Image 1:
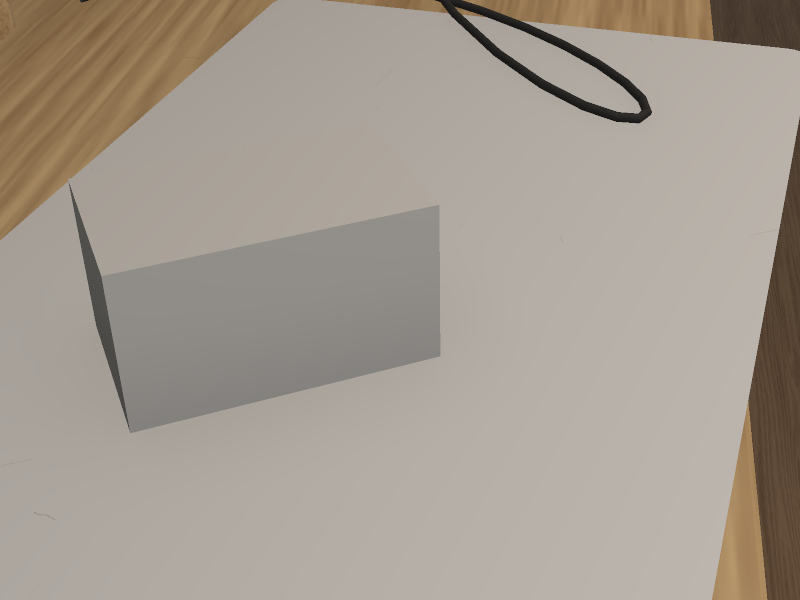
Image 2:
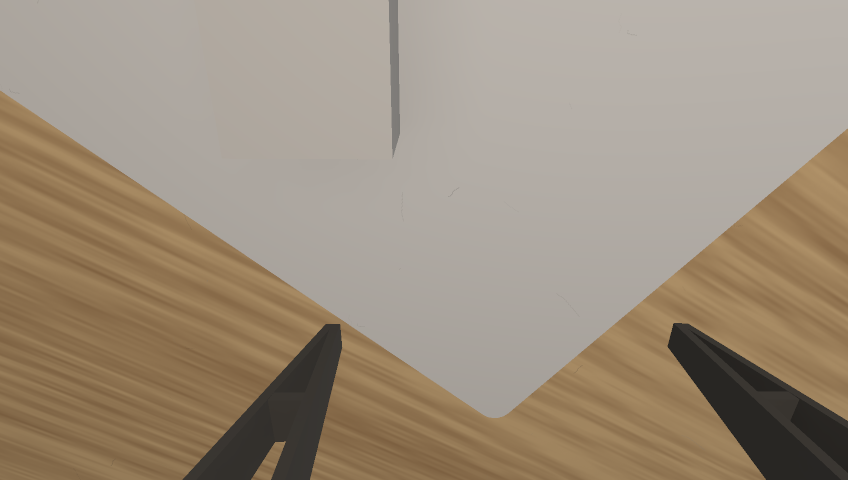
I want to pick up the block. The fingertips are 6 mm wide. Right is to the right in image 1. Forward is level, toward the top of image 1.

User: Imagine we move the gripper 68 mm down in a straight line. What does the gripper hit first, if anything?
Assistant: Nothing
